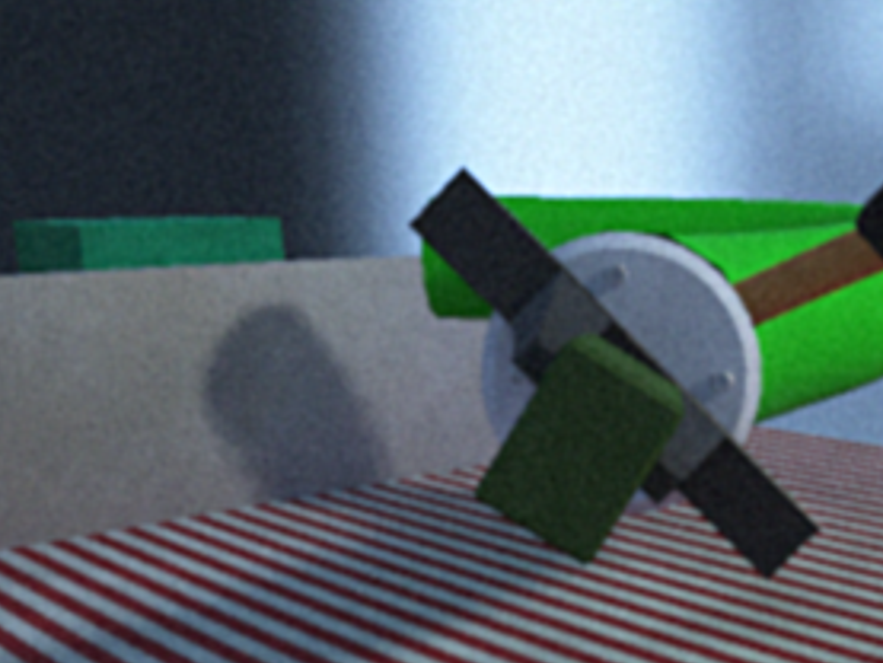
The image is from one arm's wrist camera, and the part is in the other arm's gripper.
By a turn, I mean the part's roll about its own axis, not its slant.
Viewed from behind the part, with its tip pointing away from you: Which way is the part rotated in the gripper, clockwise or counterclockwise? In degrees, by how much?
Clockwise, 12.6°
